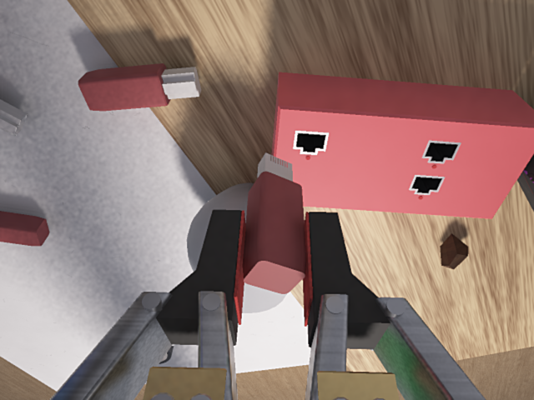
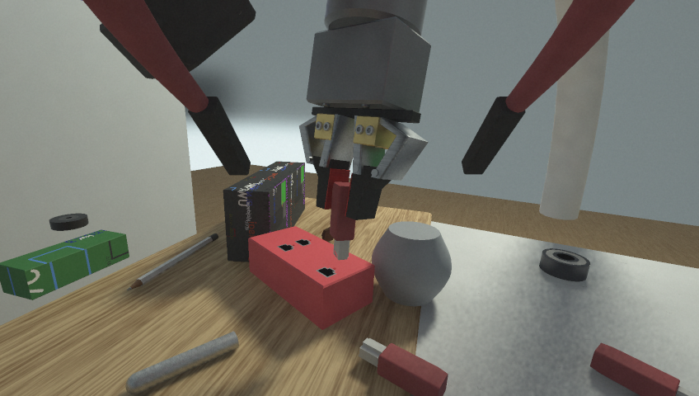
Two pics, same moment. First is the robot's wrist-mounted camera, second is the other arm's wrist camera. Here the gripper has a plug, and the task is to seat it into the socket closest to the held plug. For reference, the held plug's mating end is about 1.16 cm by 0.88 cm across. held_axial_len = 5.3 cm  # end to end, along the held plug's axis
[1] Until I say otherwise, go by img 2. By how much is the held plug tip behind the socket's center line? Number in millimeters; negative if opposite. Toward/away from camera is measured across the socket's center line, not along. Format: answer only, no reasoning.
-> -11.3
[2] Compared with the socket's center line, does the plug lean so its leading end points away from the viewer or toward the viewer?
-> Toward
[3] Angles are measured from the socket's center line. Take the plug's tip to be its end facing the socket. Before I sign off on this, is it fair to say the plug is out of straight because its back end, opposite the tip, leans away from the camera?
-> Yes
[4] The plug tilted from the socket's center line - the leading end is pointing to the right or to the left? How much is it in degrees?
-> Left, 2°
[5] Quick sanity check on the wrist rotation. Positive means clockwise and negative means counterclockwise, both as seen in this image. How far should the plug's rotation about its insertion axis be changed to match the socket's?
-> -23°
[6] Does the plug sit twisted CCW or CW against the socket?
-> It sits twisted 23° CW.
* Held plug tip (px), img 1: (275, 163)
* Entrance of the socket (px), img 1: (310, 141)
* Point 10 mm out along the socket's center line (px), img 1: (312, 154)
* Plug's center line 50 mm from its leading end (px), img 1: (274, 270)
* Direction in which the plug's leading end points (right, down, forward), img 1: [0.01, -0.70, 0.72]
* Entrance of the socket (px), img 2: (326, 272)
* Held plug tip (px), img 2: (340, 256)
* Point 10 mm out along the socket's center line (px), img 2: (326, 260)
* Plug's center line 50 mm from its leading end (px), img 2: (345, 188)
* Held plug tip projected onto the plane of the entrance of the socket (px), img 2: (339, 279)
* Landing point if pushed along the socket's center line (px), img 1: (275, 138)
